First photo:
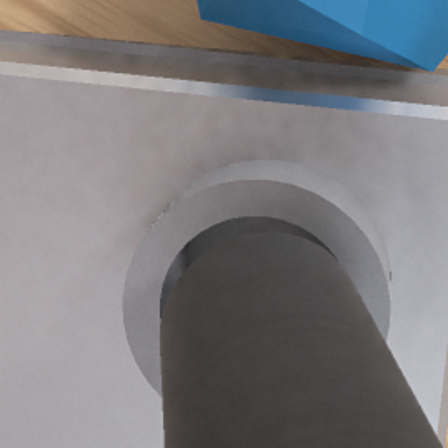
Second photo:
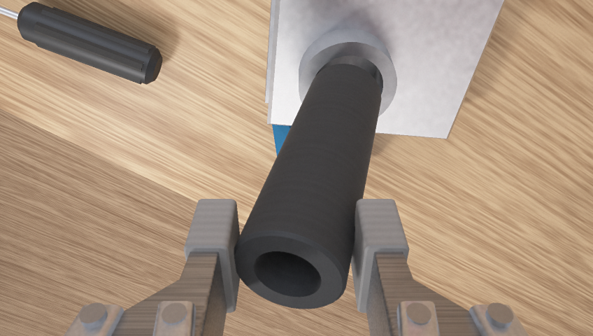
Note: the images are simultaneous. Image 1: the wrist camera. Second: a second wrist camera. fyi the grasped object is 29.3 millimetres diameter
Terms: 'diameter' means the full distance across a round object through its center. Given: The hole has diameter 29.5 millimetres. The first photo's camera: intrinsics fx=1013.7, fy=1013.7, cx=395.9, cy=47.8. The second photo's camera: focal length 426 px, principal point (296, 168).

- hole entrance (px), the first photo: (256, 310)
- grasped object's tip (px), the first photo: (262, 328)
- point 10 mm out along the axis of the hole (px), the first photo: (246, 336)
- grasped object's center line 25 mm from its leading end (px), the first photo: (286, 413)
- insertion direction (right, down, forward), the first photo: [0.00, -0.12, 0.99]
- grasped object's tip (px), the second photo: (344, 97)
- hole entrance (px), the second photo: (347, 88)
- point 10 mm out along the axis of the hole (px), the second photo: (349, 101)
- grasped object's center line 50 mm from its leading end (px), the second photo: (319, 174)
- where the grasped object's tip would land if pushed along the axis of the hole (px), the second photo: (343, 88)
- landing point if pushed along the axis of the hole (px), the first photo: (268, 310)
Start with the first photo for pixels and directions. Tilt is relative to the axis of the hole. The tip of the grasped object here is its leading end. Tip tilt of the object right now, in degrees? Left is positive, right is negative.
+13.9°
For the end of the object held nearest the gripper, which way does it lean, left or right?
right
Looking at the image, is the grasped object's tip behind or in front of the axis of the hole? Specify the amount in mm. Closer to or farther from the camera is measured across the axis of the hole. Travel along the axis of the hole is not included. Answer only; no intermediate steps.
in front, 1 mm
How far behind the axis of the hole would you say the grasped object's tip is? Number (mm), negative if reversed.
-1
